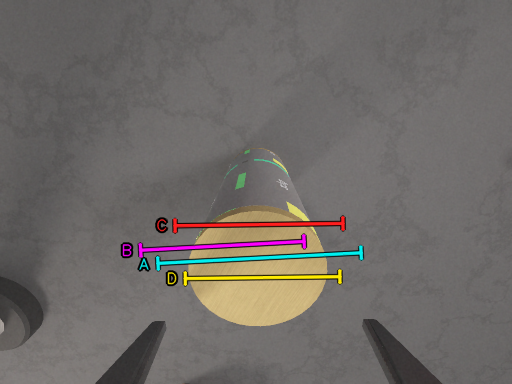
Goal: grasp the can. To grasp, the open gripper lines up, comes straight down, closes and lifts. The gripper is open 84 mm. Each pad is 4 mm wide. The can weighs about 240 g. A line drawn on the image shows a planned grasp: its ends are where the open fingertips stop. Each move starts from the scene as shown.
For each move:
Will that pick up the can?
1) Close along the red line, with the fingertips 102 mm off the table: Yes
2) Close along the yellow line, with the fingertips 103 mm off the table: No
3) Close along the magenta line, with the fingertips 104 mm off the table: No
